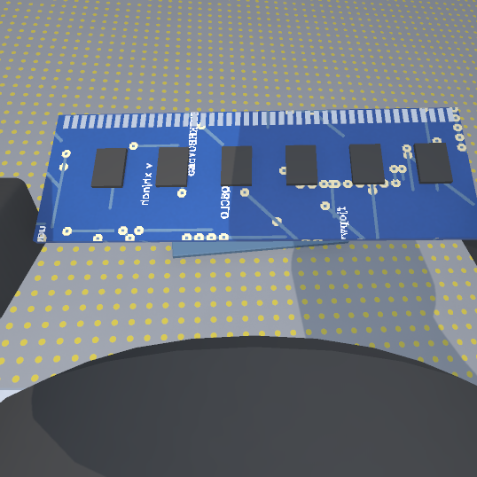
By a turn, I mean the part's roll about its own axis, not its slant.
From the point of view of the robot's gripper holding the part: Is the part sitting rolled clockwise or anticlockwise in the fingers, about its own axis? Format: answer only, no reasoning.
anticlockwise

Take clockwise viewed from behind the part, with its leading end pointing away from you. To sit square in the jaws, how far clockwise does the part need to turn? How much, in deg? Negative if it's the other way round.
2.1

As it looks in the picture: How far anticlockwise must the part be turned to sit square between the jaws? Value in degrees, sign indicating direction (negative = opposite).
-2.1

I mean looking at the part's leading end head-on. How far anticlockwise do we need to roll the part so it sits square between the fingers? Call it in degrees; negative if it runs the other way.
2.1
